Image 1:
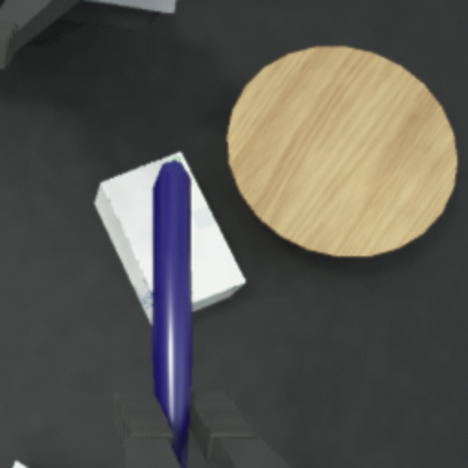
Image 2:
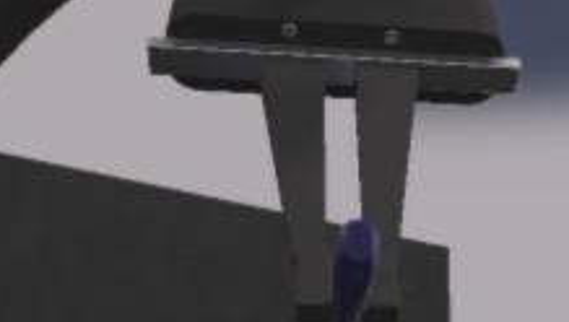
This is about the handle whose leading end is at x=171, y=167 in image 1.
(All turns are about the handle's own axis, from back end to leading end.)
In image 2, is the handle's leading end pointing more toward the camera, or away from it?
toward
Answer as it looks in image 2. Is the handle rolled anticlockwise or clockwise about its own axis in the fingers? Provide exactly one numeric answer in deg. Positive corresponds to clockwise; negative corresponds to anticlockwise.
2
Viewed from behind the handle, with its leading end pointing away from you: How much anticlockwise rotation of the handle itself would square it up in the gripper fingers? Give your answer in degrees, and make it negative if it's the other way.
-2
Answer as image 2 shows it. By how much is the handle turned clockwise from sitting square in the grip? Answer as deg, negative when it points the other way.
2
